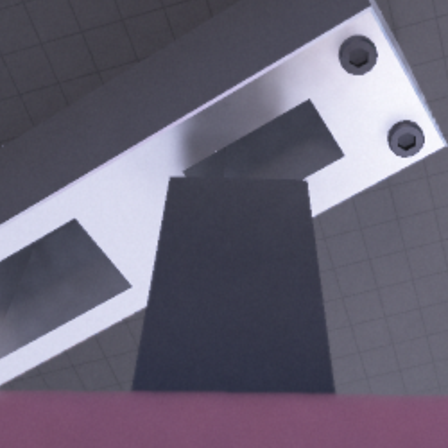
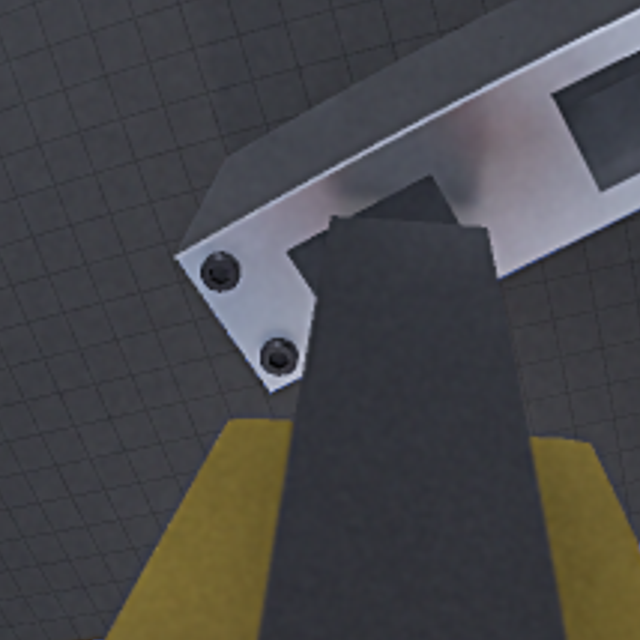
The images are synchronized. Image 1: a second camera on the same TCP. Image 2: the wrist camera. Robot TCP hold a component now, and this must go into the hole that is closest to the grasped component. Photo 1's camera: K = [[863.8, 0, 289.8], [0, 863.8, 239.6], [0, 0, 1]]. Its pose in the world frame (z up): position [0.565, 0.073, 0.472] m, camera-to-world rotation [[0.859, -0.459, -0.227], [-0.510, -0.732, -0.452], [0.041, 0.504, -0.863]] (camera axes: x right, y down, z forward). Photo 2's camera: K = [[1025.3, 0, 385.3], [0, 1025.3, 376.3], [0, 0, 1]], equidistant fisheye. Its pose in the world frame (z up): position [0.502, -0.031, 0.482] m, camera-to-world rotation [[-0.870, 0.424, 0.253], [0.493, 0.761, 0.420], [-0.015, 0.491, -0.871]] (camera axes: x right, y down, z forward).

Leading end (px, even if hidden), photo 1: [238, 200]
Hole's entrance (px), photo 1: [263, 163]
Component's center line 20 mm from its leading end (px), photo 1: [236, 264]
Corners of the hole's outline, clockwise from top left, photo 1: [182, 171], [309, 98], [345, 156], [221, 224]
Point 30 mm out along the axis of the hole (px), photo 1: [267, 254]
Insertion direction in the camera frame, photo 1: [-0.04, -0.50, 0.86]
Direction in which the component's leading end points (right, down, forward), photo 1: [-0.04, -0.50, 0.86]
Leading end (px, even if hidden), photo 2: [406, 248]
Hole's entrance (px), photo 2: [377, 245]
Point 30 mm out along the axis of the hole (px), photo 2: [371, 336]
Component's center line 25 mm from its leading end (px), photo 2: [407, 325]
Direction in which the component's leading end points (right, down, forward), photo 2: [0.01, -0.49, 0.87]
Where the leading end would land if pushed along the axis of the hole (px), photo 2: [406, 228]
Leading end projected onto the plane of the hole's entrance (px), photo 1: [238, 179]
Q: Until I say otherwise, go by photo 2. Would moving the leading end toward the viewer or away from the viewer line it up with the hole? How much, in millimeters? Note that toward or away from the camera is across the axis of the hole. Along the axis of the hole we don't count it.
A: Away, 3 mm
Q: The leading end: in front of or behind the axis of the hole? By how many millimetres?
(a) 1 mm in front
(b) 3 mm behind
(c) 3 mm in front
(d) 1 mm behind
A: c
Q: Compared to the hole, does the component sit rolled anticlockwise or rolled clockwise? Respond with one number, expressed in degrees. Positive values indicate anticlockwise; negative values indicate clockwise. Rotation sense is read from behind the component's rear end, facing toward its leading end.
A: -34
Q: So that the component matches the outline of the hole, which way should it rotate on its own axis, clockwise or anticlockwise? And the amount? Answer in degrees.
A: Anticlockwise, 34 degrees
